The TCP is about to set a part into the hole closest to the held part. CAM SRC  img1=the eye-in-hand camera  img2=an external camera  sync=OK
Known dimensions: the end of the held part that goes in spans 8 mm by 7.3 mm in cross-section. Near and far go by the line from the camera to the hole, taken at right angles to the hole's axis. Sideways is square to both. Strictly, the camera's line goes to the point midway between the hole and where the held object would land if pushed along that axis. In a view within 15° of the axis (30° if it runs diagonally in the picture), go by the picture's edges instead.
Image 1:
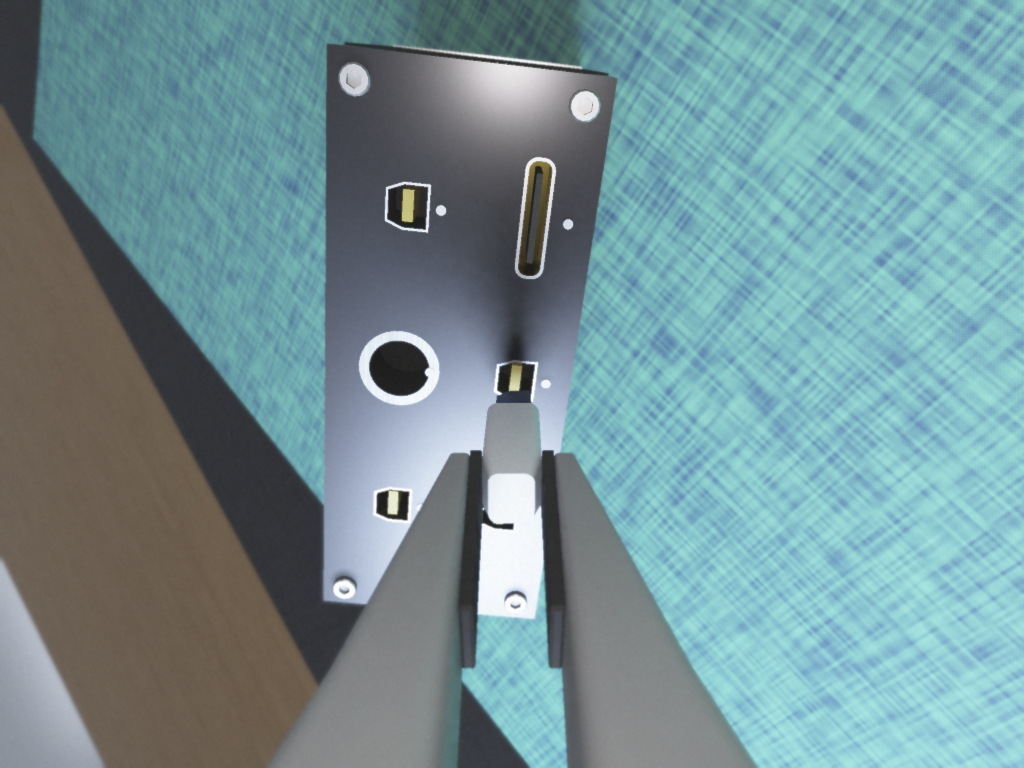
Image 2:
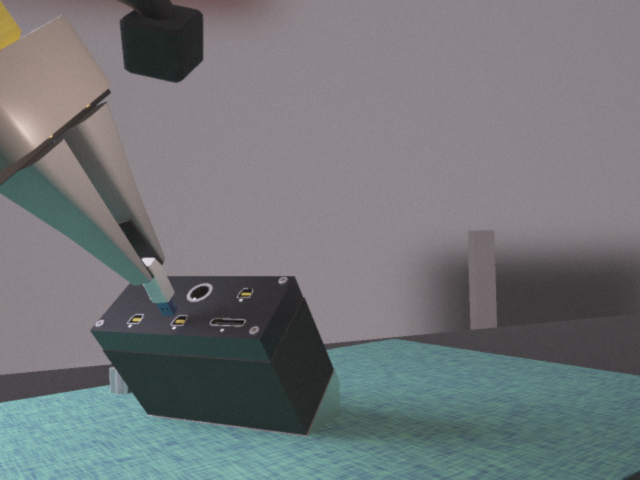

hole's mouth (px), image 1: (515, 380)
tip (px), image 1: (513, 407)
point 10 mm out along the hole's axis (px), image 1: (515, 399)
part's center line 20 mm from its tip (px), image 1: (512, 447)
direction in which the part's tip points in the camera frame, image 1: [0.01, -0.35, 0.94]
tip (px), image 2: (170, 312)
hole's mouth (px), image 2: (179, 320)
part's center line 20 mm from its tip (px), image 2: (158, 287)
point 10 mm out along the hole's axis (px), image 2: (173, 308)
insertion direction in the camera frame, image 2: [0.29, 0.79, 0.54]
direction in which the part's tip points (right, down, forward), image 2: [0.23, 0.80, 0.55]
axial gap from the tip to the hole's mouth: 0.0071 m
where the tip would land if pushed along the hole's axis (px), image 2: (175, 320)
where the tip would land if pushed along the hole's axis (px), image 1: (513, 393)
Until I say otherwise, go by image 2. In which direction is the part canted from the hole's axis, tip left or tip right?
left
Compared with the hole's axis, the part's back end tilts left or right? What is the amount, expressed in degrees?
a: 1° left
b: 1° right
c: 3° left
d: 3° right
d
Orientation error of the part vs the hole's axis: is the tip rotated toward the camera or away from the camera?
away
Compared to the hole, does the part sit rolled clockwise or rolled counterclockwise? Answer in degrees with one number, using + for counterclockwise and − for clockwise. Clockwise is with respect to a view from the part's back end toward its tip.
6
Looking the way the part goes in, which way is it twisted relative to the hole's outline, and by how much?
Counterclockwise, 6°
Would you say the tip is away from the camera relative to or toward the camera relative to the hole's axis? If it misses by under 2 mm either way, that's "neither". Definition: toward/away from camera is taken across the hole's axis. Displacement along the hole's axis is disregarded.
away
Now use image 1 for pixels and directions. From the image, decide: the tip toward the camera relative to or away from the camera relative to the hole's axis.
away
